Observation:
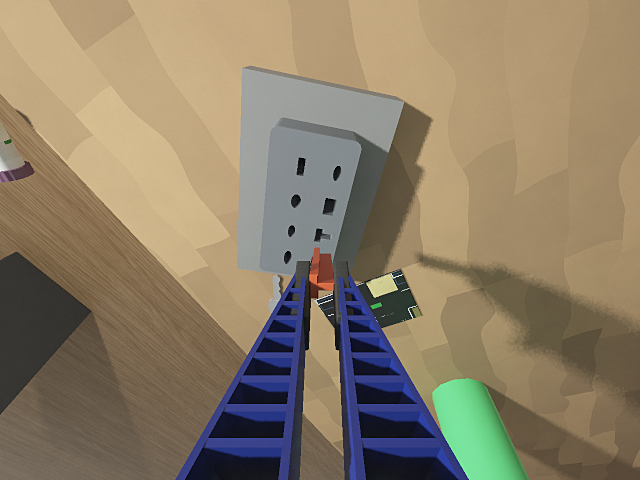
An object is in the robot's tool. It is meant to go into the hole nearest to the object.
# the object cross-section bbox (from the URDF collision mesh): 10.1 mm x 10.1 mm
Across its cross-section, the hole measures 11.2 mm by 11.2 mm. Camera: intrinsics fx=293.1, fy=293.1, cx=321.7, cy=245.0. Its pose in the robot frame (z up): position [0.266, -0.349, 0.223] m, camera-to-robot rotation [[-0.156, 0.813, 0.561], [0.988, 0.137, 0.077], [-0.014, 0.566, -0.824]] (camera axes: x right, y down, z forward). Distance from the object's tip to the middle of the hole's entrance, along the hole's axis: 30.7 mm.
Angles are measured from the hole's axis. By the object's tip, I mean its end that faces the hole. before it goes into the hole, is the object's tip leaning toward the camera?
no
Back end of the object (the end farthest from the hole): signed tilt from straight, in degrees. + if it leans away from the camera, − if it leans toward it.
-25°
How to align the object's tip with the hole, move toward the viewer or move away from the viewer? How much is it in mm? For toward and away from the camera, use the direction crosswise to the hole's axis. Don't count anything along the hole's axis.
6 mm away
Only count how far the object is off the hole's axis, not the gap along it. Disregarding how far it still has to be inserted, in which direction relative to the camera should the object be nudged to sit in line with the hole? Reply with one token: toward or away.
away
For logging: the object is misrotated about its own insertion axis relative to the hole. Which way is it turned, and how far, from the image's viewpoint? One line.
counterclockwise 10 degrees
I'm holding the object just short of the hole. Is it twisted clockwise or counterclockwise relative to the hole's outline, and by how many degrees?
Counterclockwise, 10 degrees.
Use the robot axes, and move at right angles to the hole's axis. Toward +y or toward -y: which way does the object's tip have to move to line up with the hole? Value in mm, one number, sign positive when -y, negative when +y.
-1
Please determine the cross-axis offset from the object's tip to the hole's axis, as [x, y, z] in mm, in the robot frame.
[5.6, 0.9, 0.0]
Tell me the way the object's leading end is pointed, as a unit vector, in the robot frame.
[0.41, 0.06, -0.91]
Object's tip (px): (322, 255)
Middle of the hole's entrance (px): (323, 236)
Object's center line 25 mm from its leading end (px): (322, 265)
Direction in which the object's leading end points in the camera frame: [0.01, -0.17, 0.99]
